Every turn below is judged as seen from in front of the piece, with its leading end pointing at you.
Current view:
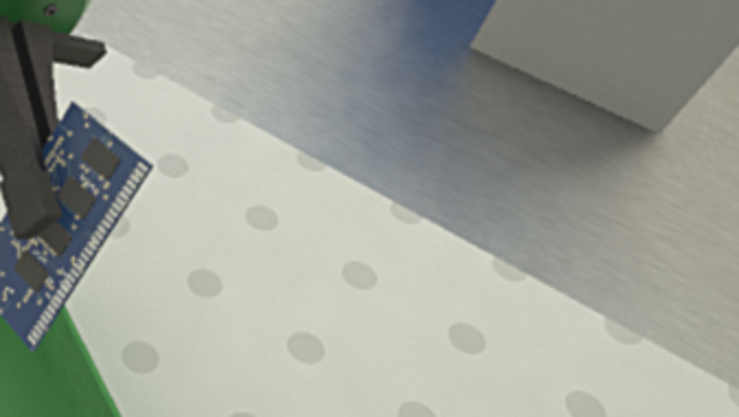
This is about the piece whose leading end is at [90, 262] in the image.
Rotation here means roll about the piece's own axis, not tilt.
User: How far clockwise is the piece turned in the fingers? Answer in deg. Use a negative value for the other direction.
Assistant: 9.8
